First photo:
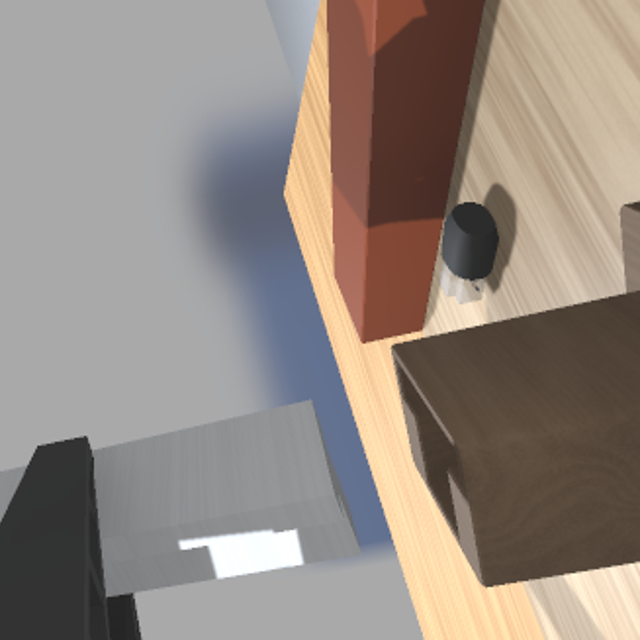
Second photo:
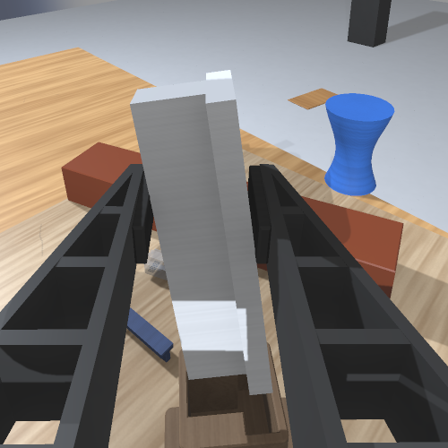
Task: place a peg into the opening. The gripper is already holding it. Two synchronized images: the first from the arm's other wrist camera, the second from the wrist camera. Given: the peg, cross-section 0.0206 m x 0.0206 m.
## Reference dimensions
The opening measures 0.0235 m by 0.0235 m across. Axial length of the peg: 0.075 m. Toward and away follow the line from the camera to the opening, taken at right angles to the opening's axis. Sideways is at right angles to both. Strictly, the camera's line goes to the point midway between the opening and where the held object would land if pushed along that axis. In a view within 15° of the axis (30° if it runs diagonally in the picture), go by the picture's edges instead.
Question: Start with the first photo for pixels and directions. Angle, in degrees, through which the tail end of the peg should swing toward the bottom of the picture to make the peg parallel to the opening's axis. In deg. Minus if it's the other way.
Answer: -0.2

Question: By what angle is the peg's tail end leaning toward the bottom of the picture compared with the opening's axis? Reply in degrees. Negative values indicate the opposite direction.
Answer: 0.2

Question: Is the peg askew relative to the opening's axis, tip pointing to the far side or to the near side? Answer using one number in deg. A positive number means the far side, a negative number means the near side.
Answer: -8.0

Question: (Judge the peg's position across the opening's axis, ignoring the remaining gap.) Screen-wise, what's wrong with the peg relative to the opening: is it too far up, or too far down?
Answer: It's too far down on the screen.

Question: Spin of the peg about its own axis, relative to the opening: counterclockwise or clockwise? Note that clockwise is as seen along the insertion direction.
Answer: Clockwise

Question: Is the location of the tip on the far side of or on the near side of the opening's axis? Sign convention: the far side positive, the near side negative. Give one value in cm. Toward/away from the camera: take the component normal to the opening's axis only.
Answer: -0.16

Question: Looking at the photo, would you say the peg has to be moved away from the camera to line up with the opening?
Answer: Yes
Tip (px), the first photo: (339, 487)
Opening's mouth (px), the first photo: (432, 456)
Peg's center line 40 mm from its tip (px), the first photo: (123, 529)
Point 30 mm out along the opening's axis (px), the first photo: (259, 490)
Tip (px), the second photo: (228, 358)
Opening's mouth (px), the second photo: (229, 389)
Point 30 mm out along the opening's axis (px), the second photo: (227, 315)
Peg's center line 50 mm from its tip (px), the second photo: (200, 194)
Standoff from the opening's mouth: 1.67 cm
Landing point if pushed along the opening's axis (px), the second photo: (229, 398)
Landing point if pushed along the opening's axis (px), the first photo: (439, 468)

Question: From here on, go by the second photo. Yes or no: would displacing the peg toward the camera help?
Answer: No

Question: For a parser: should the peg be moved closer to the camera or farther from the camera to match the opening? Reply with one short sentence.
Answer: It should be moved farther from the camera.
